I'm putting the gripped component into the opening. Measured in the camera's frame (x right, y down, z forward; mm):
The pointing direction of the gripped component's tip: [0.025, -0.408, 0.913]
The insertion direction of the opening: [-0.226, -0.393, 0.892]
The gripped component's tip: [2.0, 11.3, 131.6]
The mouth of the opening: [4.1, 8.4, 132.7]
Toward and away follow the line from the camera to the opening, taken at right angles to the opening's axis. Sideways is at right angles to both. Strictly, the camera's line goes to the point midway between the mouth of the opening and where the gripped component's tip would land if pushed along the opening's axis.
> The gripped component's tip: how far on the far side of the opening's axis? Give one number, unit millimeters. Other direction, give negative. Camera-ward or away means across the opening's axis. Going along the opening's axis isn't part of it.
0.9
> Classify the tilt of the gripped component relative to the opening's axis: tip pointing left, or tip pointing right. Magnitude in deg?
Right, 13°
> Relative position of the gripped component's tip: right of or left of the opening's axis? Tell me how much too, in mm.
Left, 3.2 mm
